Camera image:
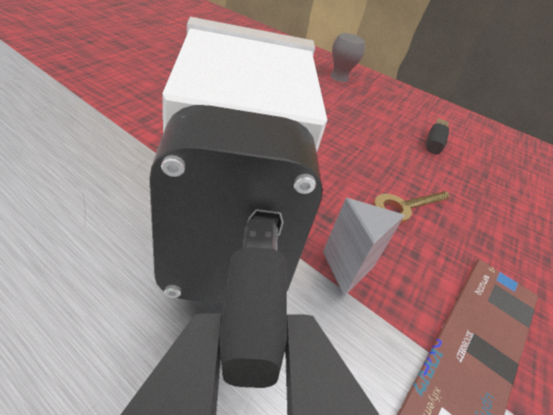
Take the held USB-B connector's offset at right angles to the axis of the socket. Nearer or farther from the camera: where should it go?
farther
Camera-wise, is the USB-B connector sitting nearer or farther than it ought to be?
nearer
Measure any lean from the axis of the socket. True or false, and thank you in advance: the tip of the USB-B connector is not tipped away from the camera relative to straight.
False
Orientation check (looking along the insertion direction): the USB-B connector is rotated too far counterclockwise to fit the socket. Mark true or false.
True
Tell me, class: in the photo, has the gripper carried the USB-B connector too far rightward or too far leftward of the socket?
It has carried it too far leftward.
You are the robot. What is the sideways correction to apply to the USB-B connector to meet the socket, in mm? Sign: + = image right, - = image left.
+1.0 mm
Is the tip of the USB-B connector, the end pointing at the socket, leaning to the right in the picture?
Yes
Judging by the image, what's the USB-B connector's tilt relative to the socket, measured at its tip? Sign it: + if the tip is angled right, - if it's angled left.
2.4°
